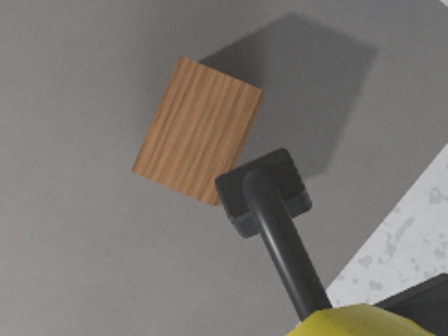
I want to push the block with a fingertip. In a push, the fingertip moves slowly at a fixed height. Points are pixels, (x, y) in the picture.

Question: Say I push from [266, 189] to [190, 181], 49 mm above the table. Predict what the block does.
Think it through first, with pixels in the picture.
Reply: In the picture, it goes mostly left.
The center of mass is at [200, 133].
The push's line passes below the center of mass.
Pushing left, below the center of mass, turns it clockwise.
Answer: It slides, and turns clockwise by about 30° (seen from above).
